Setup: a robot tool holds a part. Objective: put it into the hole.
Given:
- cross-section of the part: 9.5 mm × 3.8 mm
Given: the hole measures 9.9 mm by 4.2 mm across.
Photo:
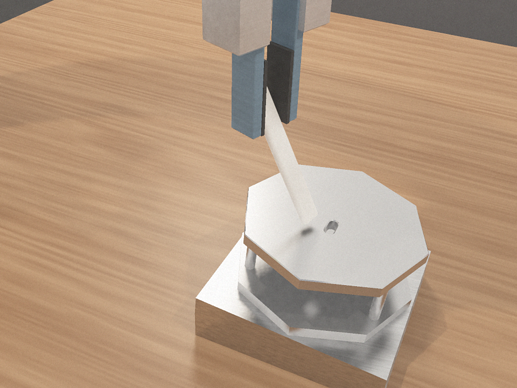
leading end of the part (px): (309, 219)
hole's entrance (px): (331, 226)
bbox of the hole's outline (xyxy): [324, 220, 338, 233]
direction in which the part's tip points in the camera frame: [0.37, 0.83, 0.42]
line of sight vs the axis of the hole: 51 deg
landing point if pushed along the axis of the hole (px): (308, 225)
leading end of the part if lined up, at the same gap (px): (332, 220)

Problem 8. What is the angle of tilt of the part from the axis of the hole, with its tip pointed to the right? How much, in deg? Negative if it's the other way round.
29

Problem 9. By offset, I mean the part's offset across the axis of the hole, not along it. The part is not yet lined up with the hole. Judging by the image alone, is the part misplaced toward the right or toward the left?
Toward the left

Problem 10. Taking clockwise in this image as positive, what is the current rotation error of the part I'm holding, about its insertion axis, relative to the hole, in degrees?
+20°

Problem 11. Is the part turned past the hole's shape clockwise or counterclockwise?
clockwise

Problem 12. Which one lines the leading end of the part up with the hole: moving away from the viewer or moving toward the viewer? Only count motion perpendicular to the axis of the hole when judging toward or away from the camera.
away

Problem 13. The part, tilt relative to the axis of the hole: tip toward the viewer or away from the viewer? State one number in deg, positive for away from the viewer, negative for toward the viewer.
-5

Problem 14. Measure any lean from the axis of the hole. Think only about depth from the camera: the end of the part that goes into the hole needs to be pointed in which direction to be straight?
Away from the camera
